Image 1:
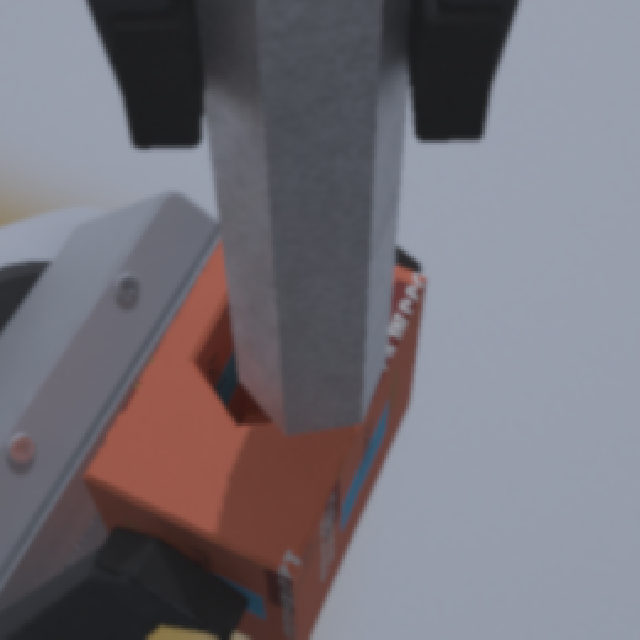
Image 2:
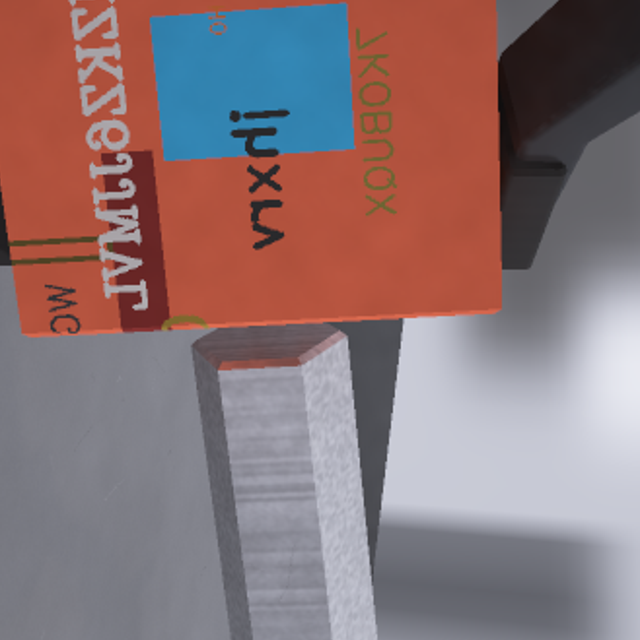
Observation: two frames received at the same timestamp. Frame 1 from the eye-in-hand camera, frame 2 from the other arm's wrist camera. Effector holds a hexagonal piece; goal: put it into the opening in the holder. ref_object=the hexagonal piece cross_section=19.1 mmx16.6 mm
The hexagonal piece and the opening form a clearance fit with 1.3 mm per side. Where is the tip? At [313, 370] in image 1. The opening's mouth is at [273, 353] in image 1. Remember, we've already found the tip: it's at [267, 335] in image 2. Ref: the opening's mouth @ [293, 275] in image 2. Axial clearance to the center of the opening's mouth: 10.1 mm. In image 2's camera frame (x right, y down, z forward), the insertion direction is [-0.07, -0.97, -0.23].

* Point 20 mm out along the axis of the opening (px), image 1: [268, 285]
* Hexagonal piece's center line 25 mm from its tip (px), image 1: [311, 270]
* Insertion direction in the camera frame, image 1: [0.00, 0.62, 0.78]
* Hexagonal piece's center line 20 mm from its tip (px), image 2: [285, 485]
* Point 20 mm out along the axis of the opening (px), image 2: [305, 441]
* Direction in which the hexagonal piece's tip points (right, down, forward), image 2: [-0.11, -0.97, -0.21]
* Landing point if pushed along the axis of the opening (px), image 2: [261, 255]
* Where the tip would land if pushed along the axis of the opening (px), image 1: [314, 401]
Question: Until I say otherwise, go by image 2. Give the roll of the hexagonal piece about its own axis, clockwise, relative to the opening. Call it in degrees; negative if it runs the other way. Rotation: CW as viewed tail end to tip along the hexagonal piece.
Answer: -3.6
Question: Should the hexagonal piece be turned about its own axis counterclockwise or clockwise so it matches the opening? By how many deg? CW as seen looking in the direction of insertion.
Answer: 3.6° clockwise
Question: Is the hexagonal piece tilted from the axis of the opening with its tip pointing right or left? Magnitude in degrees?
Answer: 2.0° left
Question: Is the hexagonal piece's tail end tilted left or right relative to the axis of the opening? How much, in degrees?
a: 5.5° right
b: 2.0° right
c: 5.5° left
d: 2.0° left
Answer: b
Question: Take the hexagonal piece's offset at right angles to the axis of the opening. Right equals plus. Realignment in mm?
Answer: 3 mm
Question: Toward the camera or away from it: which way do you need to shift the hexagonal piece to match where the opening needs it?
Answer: Toward
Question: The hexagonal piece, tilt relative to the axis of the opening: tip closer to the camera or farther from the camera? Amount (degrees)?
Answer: 1.2° farther
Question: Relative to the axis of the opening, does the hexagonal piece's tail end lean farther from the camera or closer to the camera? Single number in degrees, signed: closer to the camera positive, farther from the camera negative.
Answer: 1.2
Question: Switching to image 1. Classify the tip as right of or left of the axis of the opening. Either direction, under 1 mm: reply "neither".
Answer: Right
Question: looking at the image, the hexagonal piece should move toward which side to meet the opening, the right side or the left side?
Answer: the left side
